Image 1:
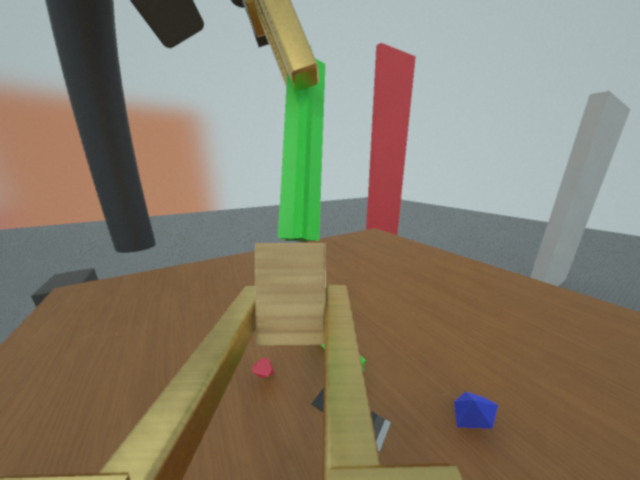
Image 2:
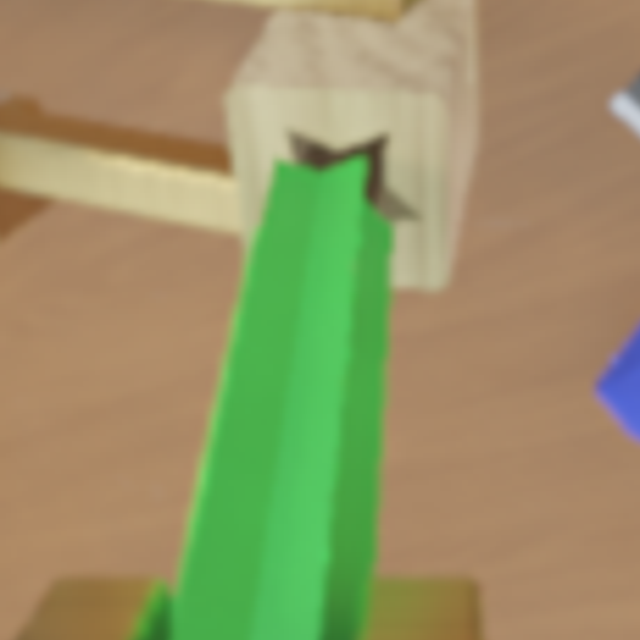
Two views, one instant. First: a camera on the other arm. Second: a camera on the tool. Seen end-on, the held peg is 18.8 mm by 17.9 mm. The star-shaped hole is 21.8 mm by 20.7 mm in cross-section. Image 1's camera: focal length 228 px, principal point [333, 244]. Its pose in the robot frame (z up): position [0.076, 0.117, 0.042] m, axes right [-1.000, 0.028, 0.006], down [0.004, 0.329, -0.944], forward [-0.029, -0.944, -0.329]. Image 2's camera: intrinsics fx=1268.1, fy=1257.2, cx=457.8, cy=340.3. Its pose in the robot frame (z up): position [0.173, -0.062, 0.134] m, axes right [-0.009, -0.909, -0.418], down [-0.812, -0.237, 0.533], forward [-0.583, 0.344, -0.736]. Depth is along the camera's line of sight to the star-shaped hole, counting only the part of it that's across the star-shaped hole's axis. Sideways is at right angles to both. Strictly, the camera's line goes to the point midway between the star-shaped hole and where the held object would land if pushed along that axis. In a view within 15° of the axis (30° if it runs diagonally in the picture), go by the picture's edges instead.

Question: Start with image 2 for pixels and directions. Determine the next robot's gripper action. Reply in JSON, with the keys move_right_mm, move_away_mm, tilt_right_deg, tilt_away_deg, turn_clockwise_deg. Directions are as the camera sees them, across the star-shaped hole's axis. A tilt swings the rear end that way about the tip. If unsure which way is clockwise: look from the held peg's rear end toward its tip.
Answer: {"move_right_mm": 1.4, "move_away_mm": -2.6, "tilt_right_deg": -7, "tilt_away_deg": 1, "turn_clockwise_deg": -1}
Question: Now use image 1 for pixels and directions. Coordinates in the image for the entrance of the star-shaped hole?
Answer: [294, 242]
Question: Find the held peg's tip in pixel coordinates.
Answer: [297, 240]
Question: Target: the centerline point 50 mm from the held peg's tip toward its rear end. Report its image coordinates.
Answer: [302, 138]
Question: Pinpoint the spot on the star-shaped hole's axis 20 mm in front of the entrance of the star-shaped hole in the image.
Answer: [294, 200]
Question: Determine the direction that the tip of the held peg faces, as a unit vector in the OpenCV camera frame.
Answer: [-0.03, 0.99, -0.11]
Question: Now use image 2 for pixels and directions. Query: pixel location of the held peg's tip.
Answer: [323, 208]
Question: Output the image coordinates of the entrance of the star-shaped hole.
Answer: [341, 191]
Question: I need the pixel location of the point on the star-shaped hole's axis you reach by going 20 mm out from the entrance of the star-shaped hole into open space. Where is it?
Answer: [311, 272]
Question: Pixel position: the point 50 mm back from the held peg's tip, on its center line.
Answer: [286, 468]
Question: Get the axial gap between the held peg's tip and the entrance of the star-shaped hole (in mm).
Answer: 1.3 mm
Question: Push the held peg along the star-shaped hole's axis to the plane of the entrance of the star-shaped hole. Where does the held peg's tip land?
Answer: [325, 203]
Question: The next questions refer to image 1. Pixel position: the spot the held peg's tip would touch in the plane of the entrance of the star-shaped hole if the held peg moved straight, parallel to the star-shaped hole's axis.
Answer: [297, 242]
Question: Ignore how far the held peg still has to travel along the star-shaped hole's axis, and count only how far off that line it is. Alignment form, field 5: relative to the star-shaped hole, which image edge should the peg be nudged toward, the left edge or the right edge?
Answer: Left edge
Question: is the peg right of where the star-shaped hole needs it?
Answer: yes
